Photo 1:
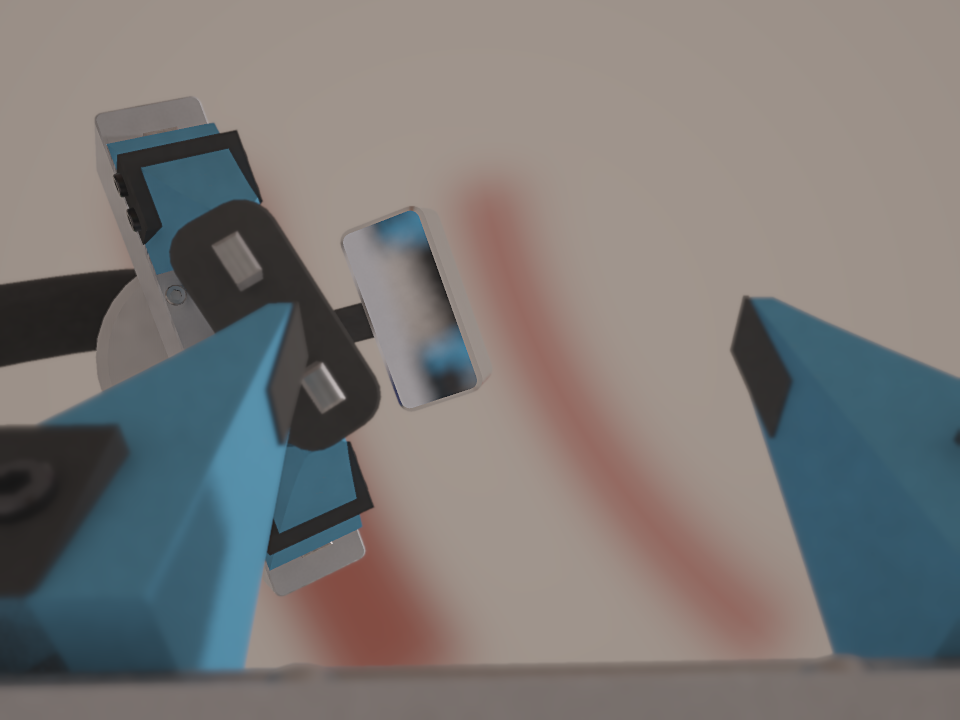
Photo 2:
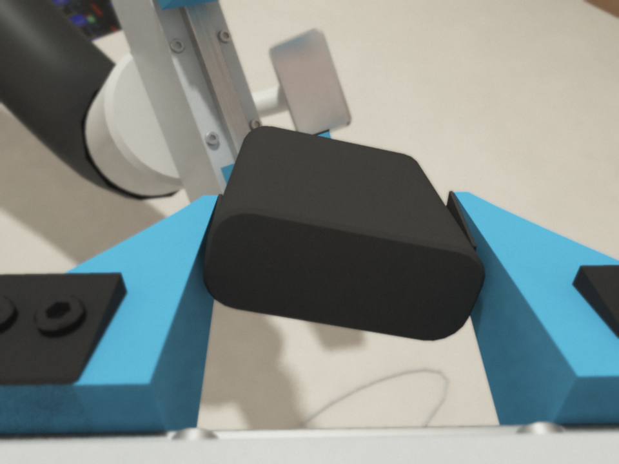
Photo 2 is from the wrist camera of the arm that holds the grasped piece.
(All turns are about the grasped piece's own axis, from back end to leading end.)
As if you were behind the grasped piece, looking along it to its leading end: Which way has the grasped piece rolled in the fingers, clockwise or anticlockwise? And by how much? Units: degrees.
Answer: clockwise, 13 degrees
